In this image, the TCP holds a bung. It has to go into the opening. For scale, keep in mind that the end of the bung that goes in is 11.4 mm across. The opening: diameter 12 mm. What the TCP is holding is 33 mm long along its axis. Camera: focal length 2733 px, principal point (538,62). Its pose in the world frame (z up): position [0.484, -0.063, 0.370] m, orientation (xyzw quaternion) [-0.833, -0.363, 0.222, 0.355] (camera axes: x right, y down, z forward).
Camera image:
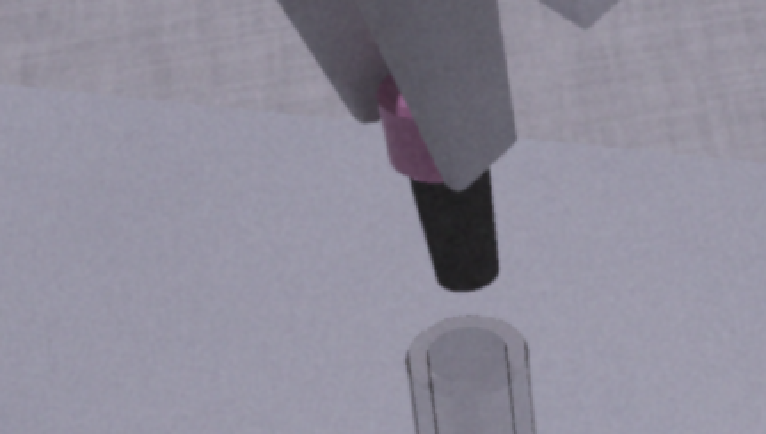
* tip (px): (468,273)
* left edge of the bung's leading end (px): (436,278)
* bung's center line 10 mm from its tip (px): (457,216)
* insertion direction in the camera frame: [0.07, 0.81, 0.58]
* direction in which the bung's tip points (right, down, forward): [0.14, 0.85, 0.51]
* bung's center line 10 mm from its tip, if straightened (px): (462,219)
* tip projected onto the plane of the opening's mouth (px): (476,348)
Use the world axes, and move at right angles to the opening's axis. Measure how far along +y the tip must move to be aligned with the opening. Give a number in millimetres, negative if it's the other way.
-2
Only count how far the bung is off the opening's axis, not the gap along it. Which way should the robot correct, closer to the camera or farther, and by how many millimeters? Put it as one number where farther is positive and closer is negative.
-1 mm
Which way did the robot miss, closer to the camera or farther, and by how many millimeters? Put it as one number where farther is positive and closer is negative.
+1 mm
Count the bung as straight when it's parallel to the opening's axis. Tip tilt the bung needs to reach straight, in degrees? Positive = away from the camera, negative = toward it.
+4.8°
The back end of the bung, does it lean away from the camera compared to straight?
Yes
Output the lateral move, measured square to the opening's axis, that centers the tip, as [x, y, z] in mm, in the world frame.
[-0.1, -1.8, 0.2]
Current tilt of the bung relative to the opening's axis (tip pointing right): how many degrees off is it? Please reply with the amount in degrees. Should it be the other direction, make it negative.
3.4
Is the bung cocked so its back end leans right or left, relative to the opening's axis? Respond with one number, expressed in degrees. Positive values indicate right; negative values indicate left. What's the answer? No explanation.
-3.4
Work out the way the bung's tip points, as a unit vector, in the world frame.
[0.14, -0.09, -0.99]
